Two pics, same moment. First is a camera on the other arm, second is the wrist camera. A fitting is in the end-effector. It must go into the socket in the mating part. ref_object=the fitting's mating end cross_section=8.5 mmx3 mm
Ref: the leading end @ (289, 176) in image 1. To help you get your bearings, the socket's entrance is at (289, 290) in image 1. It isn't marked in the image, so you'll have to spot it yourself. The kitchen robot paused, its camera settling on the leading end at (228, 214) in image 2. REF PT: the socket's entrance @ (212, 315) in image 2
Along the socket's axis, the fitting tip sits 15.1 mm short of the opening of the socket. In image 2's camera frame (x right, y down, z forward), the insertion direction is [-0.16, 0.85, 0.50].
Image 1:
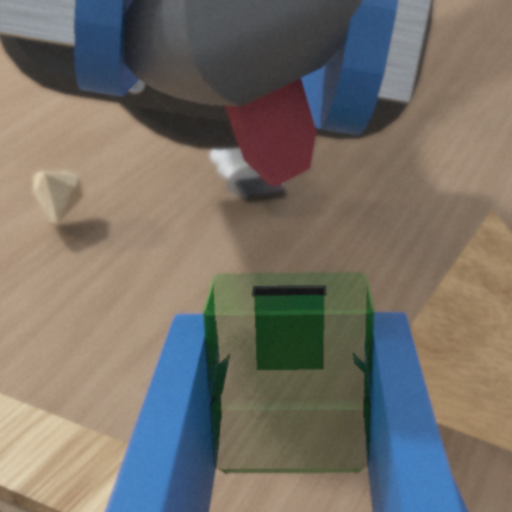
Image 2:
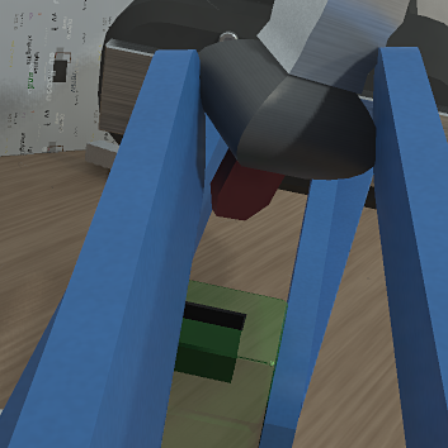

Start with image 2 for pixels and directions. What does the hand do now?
Tilt the fitting's back end 17° to the left and 4° nearer to the camera, pivoting on its leading end. Roll it 33° clockwise, as seen from its back end. Move the fitting 3.7 mm nearer to the camera. Then slide it straight in.
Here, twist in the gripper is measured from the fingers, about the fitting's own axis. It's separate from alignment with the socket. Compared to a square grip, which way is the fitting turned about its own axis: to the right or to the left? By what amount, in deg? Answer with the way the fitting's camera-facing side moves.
28° right
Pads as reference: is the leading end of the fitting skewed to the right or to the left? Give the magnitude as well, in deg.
27° left
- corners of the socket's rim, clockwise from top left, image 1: (255, 286), (323, 285), (324, 294), (253, 295)
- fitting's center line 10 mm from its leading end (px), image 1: (262, 90)
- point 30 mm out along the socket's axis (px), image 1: (284, 34)
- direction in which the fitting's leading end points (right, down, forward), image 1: [0.30, 0.79, 0.53]
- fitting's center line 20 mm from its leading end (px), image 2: (292, 95)
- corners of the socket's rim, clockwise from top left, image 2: (185, 302), (244, 314), (240, 328), (180, 315)
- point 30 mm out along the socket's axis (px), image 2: (242, 133)
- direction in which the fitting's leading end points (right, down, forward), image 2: [-0.44, 0.80, 0.41]
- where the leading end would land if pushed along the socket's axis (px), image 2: (214, 299)
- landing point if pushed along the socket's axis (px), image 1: (291, 300)
